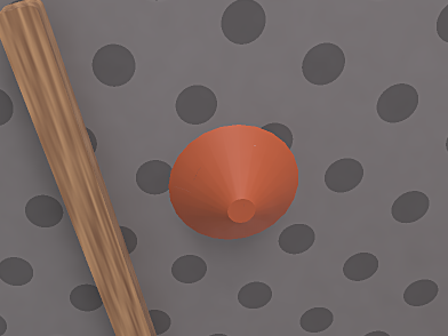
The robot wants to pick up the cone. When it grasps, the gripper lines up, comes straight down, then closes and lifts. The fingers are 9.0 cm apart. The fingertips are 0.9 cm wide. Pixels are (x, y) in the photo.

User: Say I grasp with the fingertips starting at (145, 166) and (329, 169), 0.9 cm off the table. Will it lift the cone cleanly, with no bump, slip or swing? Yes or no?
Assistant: No
